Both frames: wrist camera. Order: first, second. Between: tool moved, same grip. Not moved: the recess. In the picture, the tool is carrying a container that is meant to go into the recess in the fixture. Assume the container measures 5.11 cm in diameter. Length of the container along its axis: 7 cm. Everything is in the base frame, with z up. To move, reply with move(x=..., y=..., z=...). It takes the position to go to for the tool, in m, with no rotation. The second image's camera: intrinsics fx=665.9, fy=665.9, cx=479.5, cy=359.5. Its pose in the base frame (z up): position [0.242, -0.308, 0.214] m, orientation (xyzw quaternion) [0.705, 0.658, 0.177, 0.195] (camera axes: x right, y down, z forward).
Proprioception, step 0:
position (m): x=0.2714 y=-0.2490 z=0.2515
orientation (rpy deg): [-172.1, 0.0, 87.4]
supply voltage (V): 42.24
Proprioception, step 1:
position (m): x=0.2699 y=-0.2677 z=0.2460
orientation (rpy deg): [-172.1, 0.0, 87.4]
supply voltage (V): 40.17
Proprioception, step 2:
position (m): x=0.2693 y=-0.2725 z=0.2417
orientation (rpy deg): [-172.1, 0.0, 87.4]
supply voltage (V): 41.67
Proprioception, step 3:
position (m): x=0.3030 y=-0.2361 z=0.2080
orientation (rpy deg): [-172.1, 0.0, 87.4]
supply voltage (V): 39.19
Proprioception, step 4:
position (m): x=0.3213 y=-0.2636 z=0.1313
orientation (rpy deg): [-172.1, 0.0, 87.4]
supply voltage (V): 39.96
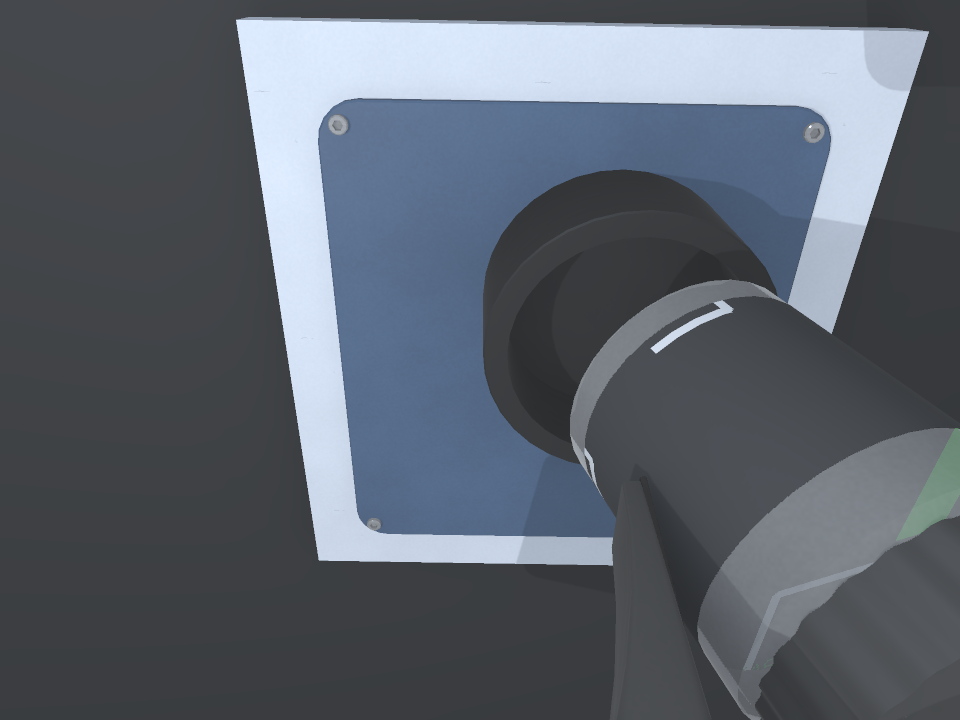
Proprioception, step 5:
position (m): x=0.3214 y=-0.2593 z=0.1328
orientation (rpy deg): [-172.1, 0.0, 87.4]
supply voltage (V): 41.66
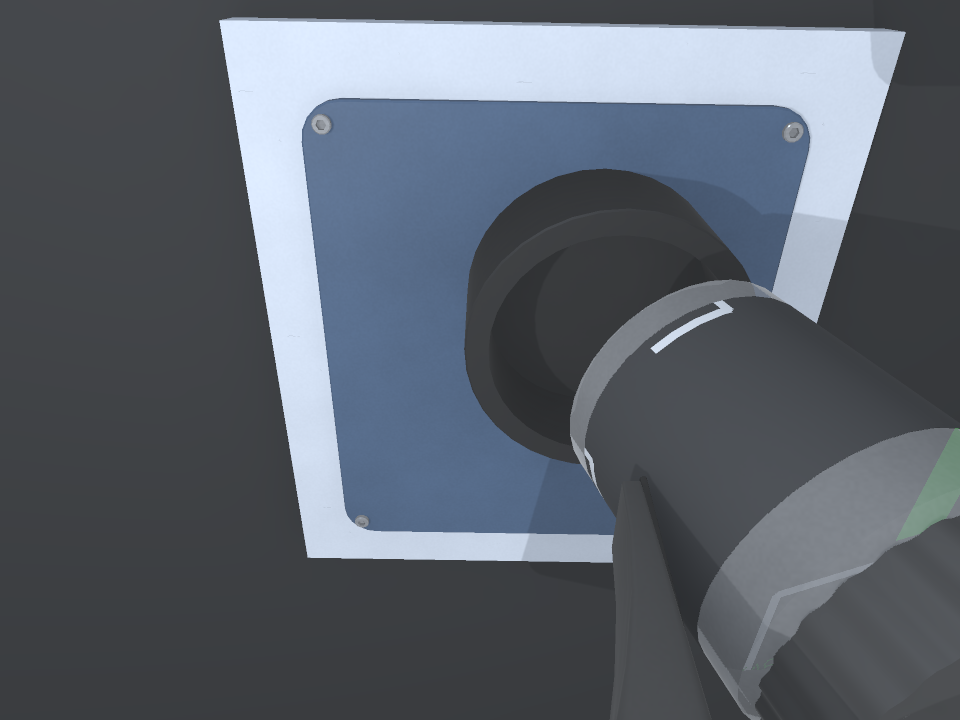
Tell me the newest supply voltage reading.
41.66 V
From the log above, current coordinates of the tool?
x=0.3214 y=-0.2593 z=0.1328
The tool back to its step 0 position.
move(x=0.2714, y=-0.2490, z=0.2515)
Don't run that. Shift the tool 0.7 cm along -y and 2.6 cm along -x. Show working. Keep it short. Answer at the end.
Now at x=0.3214 y=-0.2593 z=0.1328
Move by x=-0.0260 y=-0.0070 z=0.0000
x: 0.3214 - 0.0260 = 0.2954
y: -0.2593 - 0.0070 = -0.2663
z: 0.1328 + 0.0000 = 0.1328
Answer: move(x=0.2954, y=-0.2663, z=0.1328)
